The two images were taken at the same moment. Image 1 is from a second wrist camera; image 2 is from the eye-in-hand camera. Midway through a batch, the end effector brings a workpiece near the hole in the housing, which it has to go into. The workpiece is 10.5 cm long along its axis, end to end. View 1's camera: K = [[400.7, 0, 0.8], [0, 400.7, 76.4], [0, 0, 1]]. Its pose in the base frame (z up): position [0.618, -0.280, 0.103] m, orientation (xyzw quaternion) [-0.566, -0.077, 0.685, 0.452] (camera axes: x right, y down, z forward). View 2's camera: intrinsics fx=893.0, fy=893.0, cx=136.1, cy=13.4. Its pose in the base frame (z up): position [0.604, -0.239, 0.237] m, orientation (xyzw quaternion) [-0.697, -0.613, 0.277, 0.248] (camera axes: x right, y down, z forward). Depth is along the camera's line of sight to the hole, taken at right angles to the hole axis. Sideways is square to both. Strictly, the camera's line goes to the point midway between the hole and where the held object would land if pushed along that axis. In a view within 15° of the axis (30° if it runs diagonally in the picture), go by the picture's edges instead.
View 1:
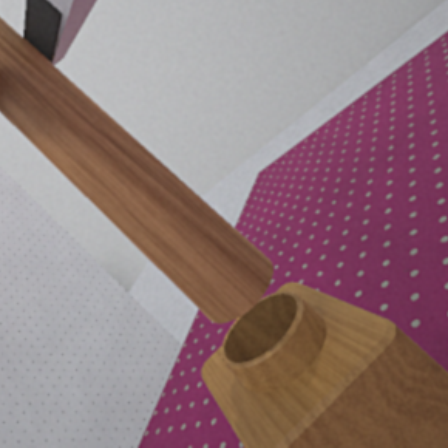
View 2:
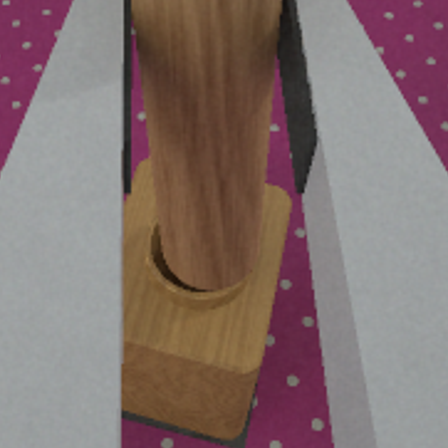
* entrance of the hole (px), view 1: [259, 326]
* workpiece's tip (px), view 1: [238, 288]
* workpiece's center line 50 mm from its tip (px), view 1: [87, 145]
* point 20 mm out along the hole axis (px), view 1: [193, 259]
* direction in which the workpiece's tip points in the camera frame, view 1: [0.70, 0.67, -0.26]
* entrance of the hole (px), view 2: [199, 245]
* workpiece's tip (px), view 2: [210, 242]
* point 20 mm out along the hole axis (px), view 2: [204, 200]
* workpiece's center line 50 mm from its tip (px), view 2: [208, 124]
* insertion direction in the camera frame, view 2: [0.00, 0.67, 0.74]
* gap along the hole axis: 9.8 mm
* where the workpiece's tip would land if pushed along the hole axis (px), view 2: [207, 263]
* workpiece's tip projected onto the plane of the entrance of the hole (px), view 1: [273, 323]

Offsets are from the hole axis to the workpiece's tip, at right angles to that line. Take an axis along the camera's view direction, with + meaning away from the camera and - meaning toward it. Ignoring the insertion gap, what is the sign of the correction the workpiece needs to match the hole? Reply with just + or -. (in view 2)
+

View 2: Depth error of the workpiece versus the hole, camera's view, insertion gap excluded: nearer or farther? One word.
nearer

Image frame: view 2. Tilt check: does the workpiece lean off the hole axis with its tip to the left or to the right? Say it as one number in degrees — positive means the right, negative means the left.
3

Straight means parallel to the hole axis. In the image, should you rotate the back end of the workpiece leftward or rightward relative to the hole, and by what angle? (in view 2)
Rightward, 3°

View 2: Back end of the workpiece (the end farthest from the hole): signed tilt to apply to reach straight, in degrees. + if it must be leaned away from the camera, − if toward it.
5°

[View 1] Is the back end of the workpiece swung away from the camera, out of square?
No

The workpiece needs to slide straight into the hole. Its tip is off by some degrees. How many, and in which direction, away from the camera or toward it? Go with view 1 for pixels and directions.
6 degrees, away from the camera.
